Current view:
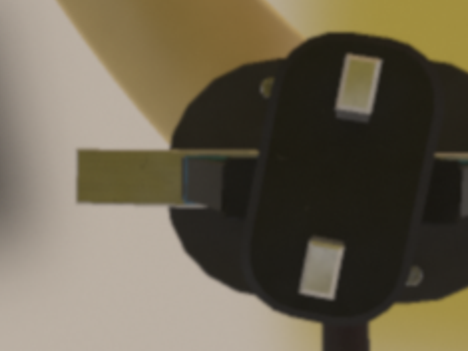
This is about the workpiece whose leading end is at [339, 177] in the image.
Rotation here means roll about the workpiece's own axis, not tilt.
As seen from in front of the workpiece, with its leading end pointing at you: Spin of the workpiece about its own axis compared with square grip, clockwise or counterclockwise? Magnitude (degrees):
Clockwise, 9 deg

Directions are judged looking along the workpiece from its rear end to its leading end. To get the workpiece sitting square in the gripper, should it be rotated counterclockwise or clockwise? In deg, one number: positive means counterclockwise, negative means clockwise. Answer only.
-9

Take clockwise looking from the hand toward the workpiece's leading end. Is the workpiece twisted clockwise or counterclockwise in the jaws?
Counterclockwise

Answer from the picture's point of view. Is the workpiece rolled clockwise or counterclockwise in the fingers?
Clockwise
